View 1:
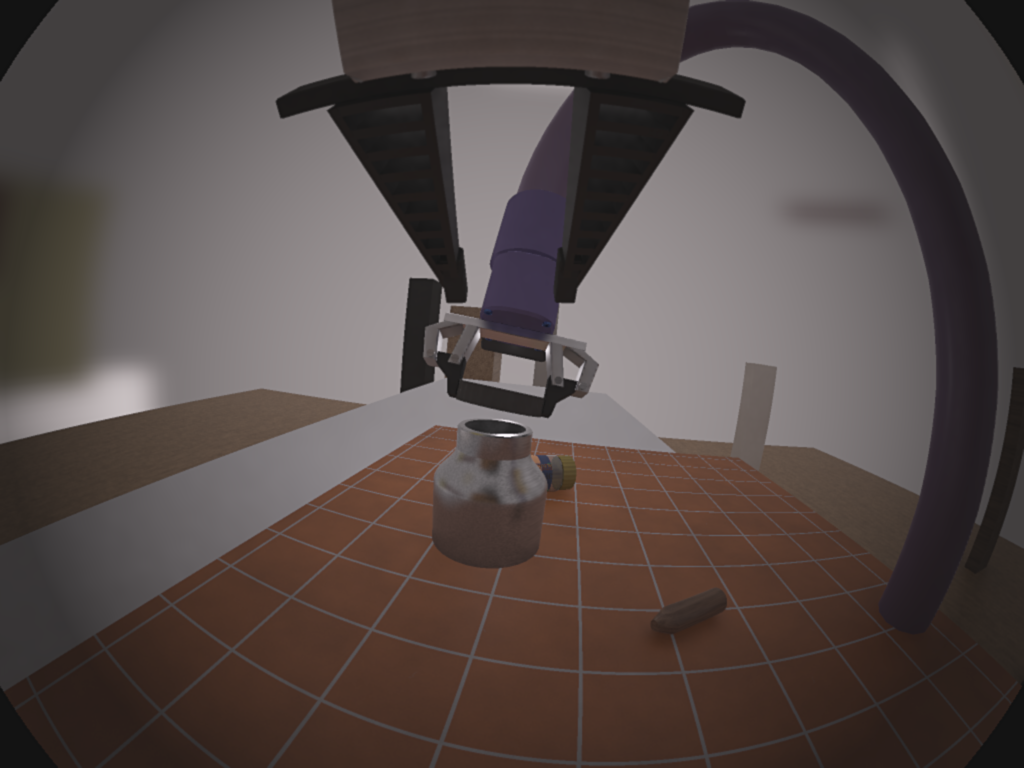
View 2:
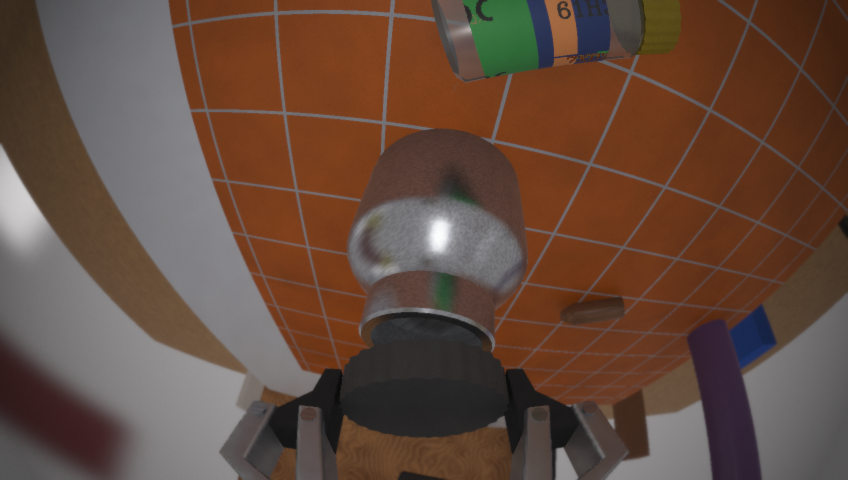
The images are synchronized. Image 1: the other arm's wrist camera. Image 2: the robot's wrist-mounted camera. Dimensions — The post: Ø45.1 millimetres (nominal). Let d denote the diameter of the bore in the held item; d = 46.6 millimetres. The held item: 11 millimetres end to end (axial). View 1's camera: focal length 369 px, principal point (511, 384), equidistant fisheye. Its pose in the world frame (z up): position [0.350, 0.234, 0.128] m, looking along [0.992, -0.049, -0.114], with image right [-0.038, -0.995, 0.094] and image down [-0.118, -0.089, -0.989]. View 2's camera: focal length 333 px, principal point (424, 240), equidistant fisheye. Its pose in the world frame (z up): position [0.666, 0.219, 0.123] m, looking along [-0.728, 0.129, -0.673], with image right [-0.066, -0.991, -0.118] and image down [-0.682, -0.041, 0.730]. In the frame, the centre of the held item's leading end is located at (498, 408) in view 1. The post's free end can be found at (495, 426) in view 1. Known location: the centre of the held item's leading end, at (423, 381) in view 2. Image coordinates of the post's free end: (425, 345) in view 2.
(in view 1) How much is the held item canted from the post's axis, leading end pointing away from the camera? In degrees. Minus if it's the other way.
-8

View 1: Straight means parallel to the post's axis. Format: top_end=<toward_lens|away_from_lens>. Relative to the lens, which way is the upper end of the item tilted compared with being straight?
top_end=away_from_lens

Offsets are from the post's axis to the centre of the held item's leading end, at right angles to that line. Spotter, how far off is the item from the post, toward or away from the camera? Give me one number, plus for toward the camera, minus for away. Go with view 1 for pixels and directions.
+2 mm

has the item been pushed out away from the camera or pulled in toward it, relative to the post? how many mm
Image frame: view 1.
pulled in toward the camera, 2 mm

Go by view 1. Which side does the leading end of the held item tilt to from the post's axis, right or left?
left

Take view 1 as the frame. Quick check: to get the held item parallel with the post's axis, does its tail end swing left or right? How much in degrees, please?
left, 7 degrees
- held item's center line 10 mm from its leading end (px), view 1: (501, 391)
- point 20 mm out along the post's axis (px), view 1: (498, 393)
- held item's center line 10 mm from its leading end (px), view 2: (423, 410)
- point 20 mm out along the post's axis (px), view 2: (418, 403)
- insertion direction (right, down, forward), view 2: [0.12, -0.73, 0.67]
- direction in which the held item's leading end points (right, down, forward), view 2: [0.00, -0.63, 0.77]
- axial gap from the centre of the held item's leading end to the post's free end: 12 mm
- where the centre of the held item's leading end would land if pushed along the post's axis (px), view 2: (428, 348)
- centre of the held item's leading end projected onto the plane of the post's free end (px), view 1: (496, 427)
